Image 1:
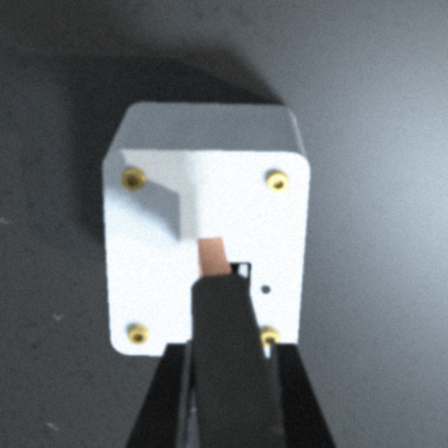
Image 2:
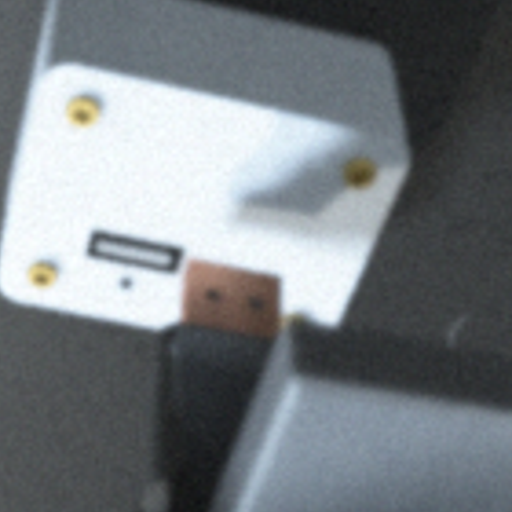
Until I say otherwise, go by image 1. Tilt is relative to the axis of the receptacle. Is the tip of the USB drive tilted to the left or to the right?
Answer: The tip is tilted to the left.

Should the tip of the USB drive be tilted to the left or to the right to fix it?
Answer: The tip should be tilted to the right.

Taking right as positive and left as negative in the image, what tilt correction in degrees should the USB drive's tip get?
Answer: 8.7°

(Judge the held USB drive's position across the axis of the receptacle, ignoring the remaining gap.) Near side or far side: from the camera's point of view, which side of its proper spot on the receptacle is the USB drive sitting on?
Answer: Near side

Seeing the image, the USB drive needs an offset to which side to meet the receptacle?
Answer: The right

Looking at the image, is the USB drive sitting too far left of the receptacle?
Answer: Yes
